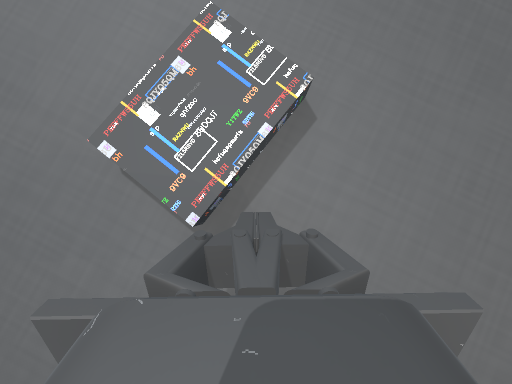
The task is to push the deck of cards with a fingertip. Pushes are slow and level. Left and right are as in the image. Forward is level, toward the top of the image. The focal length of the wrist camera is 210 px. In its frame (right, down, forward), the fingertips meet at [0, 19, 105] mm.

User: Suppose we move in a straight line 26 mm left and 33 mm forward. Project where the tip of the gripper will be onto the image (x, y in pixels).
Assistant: [204, 166]

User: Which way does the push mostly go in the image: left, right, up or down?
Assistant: up

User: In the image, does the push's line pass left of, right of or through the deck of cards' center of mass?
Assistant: Left of it

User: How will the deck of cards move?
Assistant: It slides, and turns clockwise by about 20° (seen from above).
